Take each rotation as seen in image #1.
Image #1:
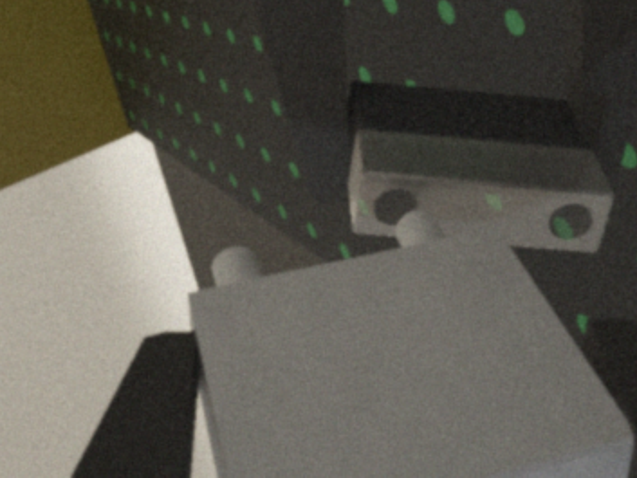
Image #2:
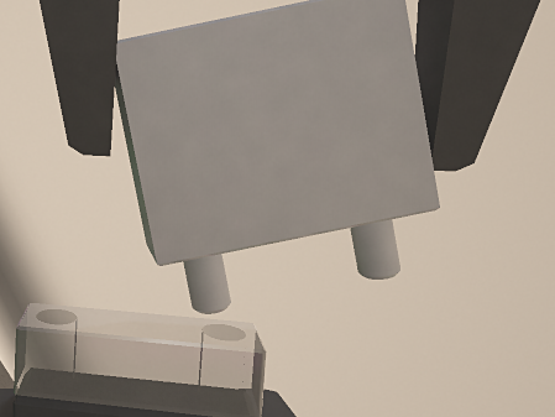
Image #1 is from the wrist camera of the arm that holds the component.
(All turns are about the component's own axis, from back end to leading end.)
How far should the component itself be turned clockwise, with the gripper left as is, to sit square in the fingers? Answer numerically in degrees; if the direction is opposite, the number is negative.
0
